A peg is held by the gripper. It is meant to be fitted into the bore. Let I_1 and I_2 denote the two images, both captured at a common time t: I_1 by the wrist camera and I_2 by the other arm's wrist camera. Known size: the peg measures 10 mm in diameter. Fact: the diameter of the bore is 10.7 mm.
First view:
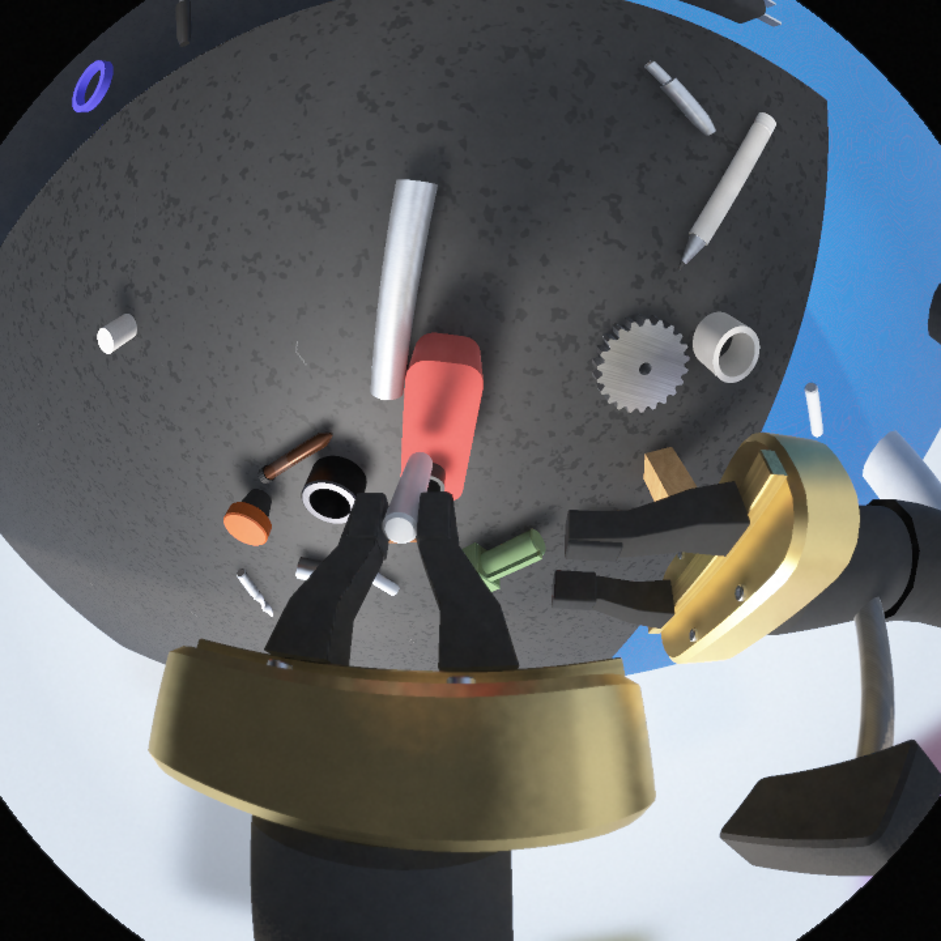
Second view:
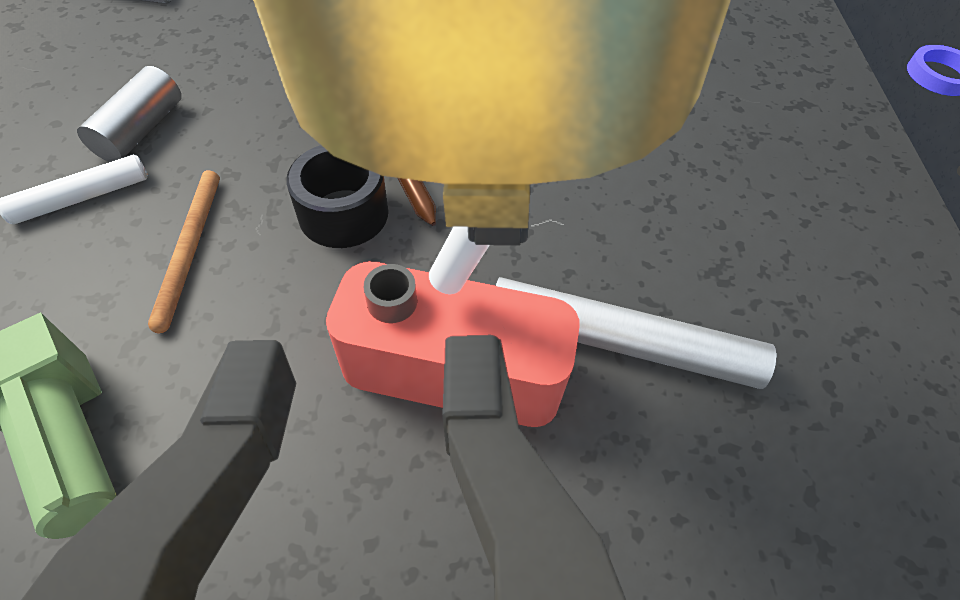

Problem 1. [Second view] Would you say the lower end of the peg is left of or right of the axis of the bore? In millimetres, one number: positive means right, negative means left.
+15

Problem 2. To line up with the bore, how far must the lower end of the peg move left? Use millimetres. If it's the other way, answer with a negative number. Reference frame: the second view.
+15
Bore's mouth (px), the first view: (427, 488)
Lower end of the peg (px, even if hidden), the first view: (420, 462)
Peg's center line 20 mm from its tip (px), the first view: (413, 484)
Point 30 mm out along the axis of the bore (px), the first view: (422, 545)
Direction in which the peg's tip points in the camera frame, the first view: [-0.01, -0.39, 0.92]
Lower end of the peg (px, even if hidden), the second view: (445, 280)
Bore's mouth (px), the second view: (389, 284)
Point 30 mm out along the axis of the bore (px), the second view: (378, 211)
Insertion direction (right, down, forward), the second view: [-0.04, 0.55, 0.83]
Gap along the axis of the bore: 1 mm
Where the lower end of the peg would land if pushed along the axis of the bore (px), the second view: (445, 283)
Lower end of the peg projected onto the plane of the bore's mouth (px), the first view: (420, 460)

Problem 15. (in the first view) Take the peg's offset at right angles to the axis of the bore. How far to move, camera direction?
15 mm away from the camera.

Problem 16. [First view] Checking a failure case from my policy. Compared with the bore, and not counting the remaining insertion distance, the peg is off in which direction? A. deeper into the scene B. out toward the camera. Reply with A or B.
B
